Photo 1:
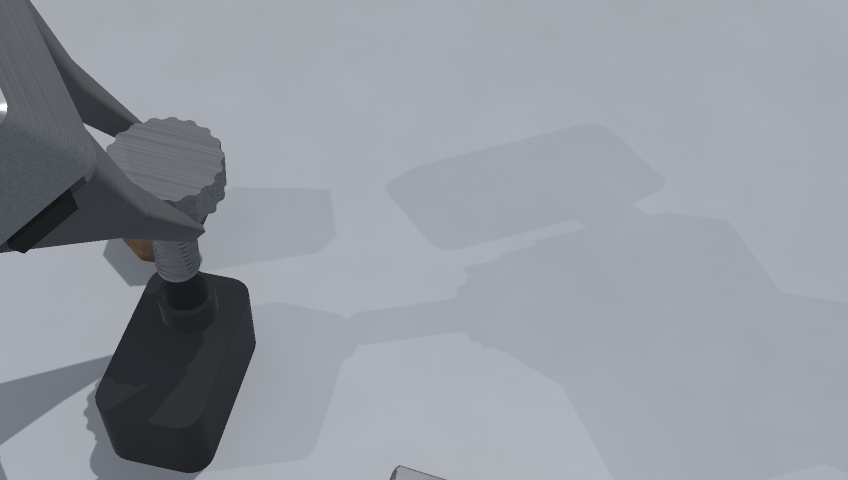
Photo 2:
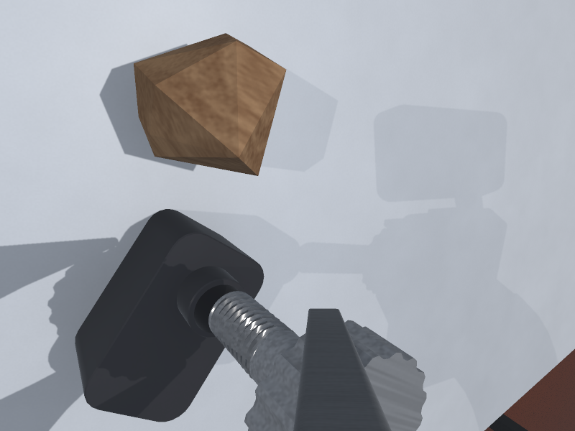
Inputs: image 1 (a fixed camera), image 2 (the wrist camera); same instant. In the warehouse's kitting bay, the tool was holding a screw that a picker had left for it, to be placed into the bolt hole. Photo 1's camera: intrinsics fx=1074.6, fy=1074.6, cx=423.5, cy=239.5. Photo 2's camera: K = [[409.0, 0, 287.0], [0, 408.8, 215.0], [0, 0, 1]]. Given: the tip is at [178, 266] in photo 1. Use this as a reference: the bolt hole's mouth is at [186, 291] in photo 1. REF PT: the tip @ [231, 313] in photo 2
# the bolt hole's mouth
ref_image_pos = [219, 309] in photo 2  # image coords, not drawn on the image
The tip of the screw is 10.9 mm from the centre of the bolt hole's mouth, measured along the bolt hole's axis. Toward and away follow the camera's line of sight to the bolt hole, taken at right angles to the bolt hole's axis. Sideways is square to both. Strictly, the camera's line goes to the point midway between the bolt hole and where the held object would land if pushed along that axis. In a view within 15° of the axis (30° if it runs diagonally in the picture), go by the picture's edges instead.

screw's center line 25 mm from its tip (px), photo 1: [172, 221]
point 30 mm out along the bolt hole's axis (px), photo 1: [174, 240]
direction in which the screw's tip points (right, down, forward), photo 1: [-0.10, 0.63, 0.77]
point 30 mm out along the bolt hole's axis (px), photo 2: [261, 357]
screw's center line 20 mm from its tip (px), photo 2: [265, 347]
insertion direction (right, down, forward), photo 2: [-0.52, -0.25, 0.82]
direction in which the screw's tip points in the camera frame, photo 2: [-0.56, -0.26, 0.79]
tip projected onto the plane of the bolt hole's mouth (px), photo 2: [217, 299]
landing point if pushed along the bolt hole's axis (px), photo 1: [182, 284]

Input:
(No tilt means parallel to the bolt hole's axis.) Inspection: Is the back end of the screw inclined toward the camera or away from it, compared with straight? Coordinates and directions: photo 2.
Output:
The back end is inclined 2° away from the camera.

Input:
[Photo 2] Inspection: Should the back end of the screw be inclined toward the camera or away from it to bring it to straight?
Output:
The back end should be inclined 2° toward the camera.

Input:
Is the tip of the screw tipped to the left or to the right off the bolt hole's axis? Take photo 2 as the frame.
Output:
left

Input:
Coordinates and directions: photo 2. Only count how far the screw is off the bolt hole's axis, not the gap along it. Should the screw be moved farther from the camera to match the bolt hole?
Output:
Yes
